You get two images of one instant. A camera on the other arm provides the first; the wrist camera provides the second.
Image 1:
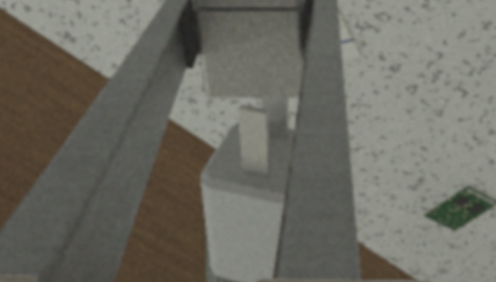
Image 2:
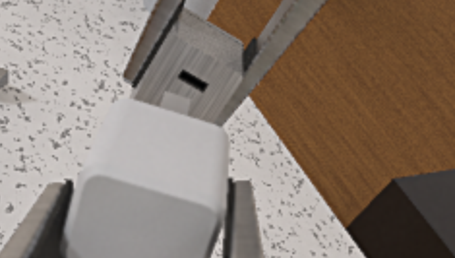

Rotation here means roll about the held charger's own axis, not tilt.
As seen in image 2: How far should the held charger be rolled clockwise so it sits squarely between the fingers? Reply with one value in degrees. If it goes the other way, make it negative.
-19.8
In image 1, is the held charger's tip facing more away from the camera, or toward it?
toward
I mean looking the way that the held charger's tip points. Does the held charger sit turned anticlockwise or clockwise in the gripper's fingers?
clockwise
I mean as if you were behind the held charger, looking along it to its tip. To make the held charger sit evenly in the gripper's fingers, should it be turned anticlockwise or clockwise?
anticlockwise
